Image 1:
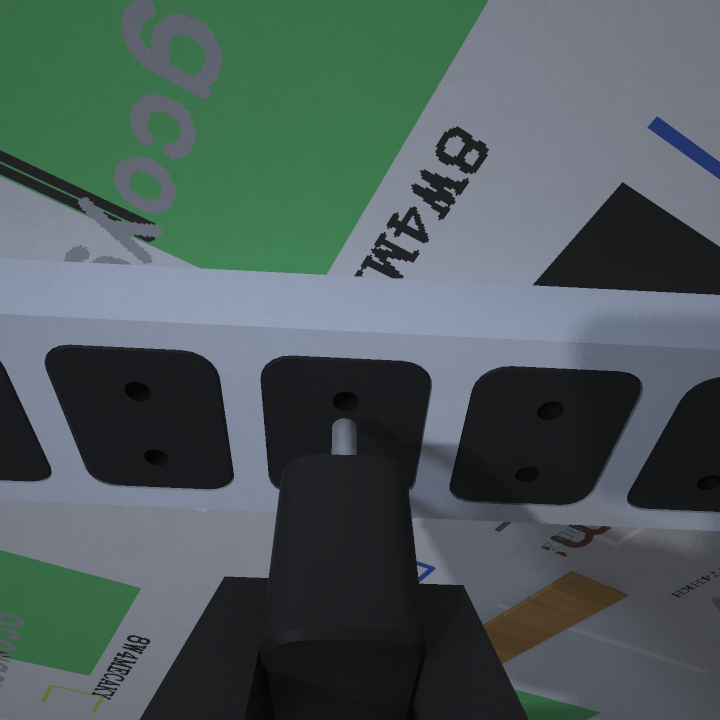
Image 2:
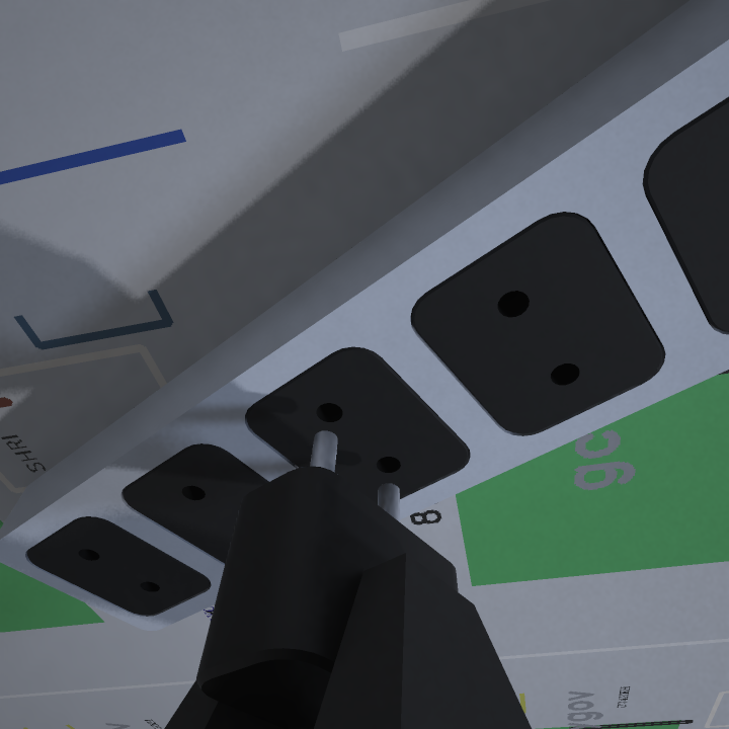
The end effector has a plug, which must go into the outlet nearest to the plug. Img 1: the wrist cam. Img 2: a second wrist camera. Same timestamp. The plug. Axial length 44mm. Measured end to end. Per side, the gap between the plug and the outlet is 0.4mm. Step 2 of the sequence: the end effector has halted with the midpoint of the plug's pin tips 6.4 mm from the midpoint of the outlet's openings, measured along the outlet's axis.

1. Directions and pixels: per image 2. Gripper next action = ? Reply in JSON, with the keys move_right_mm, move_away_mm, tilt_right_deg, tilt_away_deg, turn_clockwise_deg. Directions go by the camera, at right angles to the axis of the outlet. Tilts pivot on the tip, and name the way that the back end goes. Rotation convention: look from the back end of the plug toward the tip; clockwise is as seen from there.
{"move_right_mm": 0.1, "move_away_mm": 0.0, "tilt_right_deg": 1, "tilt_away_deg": -2, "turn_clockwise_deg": 1}
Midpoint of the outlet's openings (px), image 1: (344, 435)
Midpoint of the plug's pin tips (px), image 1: (343, 459)
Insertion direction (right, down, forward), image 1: [0.02, -0.62, 0.78]
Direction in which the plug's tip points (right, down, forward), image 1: [-0.02, -0.61, 0.79]
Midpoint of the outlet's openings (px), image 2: (360, 439)
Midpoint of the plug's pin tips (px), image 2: (358, 463)
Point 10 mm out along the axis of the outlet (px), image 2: (359, 478)
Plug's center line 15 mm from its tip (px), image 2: (354, 531)
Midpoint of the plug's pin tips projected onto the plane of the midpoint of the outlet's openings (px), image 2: (359, 439)
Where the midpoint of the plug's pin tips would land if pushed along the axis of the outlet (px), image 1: (344, 435)
